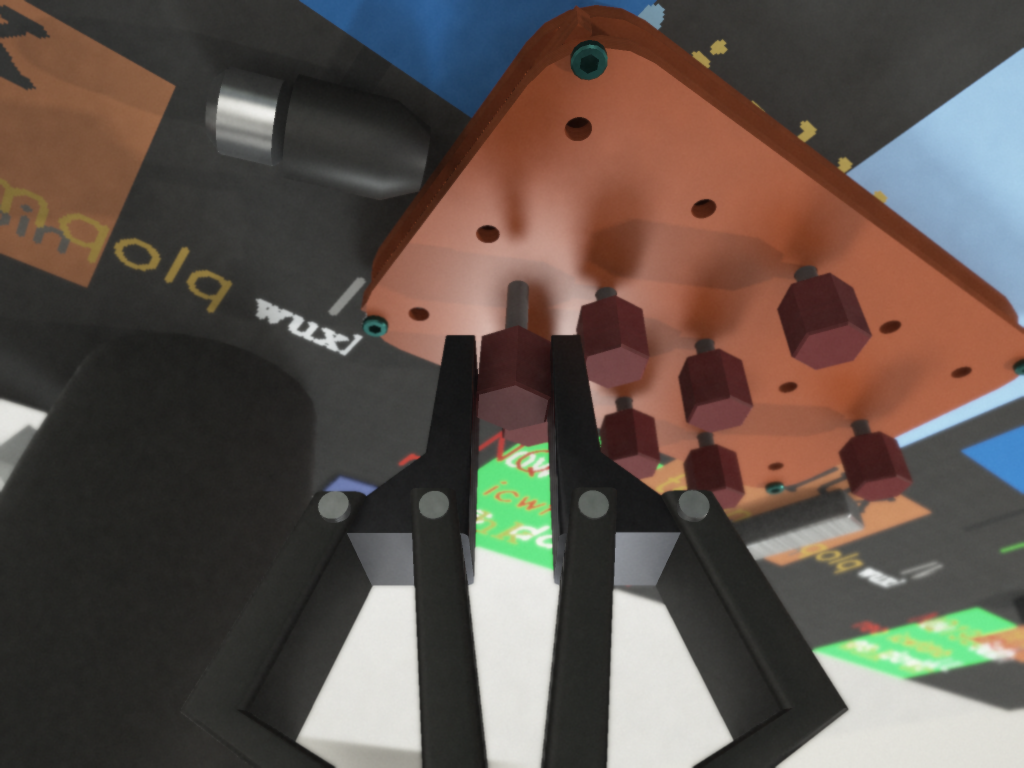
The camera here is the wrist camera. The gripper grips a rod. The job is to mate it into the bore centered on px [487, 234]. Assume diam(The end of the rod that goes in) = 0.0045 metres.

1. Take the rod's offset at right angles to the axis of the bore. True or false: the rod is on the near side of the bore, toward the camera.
False
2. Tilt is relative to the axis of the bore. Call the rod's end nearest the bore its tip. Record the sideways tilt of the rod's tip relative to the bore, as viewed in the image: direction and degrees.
Right, 2°
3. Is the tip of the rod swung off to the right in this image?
Yes.
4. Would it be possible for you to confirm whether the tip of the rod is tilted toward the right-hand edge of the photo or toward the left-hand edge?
It is tilted toward the right-hand edge.
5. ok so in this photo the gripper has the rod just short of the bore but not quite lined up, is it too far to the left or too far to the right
too far to the right
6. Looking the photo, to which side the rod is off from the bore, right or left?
Right
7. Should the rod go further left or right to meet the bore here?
left
